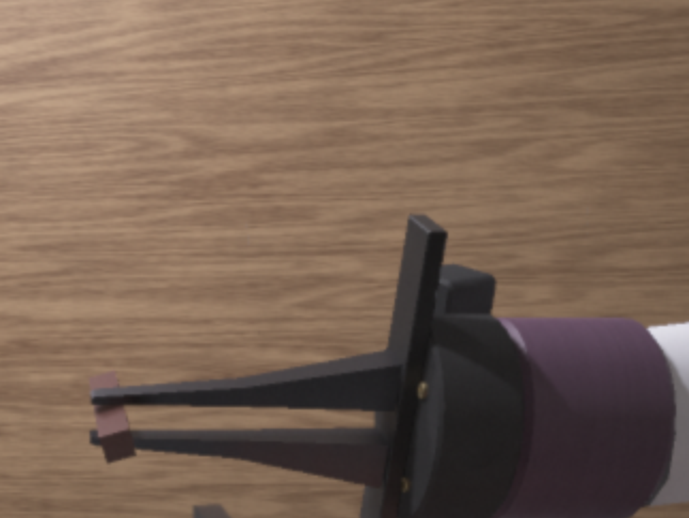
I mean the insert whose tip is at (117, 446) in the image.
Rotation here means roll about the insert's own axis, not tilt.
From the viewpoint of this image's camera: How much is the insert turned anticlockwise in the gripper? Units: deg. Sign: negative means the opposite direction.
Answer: 17

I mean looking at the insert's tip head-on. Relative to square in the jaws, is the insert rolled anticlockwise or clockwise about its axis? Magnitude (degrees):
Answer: 17° anticlockwise

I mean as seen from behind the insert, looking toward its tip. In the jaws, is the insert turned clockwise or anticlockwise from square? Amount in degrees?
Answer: 17° clockwise

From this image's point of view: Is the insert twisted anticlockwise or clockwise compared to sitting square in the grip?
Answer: anticlockwise
